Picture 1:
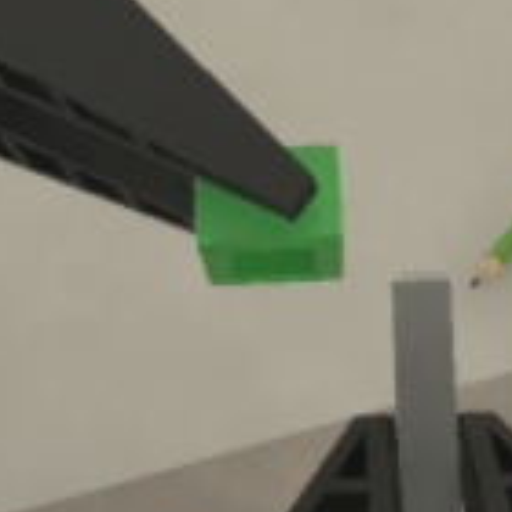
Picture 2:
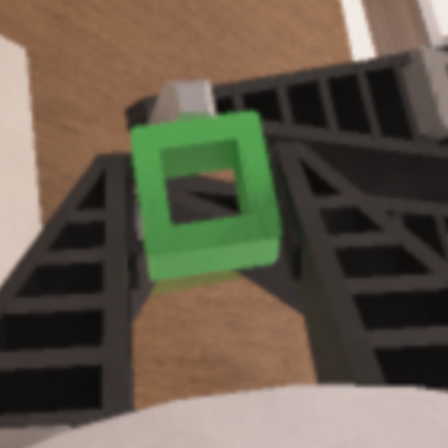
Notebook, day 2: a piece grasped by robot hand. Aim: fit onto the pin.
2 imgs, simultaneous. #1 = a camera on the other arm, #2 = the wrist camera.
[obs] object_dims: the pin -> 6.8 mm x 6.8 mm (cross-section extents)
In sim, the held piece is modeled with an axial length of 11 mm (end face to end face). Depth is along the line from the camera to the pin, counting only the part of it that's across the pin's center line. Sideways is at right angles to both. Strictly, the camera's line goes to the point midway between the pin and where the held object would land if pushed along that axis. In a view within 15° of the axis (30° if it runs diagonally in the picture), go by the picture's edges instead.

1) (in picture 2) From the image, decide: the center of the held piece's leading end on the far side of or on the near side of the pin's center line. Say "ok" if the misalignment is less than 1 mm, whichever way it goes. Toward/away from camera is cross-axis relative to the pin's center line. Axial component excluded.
Near side
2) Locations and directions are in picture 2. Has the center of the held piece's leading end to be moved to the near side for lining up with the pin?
No
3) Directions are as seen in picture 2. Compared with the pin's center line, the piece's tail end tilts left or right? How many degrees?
8 degrees left
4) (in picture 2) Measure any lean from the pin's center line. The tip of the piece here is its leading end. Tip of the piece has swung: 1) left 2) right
2
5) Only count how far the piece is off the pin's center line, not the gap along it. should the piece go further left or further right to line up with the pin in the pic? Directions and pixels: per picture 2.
further left
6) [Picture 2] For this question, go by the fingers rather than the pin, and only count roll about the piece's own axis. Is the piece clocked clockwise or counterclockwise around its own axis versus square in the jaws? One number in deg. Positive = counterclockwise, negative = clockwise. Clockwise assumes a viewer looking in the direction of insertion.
5
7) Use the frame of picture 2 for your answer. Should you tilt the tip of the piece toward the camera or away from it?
toward
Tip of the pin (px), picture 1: [419, 272]
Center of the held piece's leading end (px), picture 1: [273, 262]
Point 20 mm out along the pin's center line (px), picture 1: [412, 106]
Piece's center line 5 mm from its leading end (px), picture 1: [271, 223]
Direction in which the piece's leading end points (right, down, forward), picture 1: [0.05, 0.92, -0.38]
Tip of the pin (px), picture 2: [192, 98]
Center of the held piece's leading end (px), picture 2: [202, 210]
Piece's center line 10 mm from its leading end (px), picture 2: [204, 185]
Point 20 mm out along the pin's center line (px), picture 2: [223, 31]
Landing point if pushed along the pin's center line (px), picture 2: [199, 215]
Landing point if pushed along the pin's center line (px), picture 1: [273, 278]
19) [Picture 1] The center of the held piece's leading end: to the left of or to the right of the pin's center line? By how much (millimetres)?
17.3 mm left
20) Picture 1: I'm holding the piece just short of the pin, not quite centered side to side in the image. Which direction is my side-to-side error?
Leftward.
